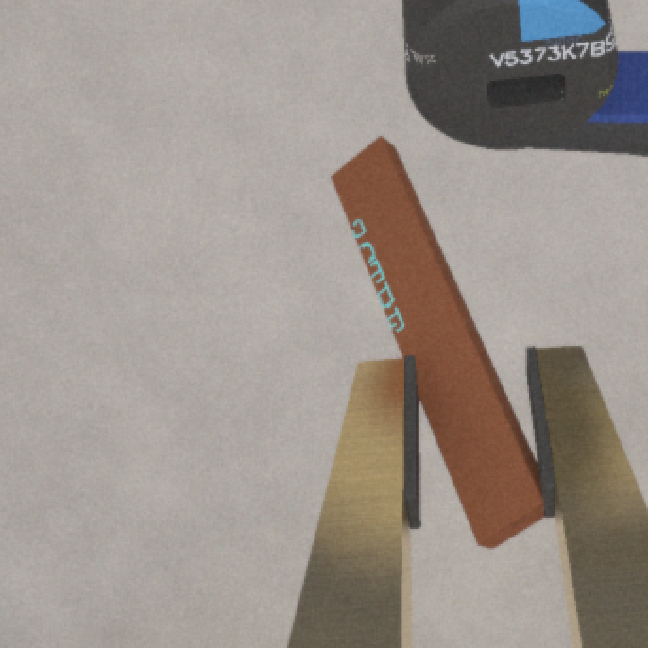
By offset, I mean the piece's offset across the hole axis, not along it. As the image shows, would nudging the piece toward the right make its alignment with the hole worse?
No

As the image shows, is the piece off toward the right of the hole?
No

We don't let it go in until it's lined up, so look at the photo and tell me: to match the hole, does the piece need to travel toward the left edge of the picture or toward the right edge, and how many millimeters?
Toward the right edge, 27.1 mm

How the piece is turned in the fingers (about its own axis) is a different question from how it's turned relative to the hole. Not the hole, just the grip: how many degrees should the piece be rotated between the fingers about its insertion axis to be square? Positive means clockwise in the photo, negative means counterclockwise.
31.2°

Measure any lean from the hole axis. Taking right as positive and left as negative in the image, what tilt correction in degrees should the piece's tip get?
16.6°

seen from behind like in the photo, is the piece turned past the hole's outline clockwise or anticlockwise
anticlockwise

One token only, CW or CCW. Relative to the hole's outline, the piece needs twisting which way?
CW

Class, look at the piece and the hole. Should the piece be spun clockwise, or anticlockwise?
clockwise

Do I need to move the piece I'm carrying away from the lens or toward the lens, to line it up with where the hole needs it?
I need to move it toward the lens.

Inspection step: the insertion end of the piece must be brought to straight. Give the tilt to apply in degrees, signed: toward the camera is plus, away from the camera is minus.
2.0°

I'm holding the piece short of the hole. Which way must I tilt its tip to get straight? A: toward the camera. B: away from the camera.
A

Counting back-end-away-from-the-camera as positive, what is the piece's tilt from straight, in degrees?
-2.0 degrees
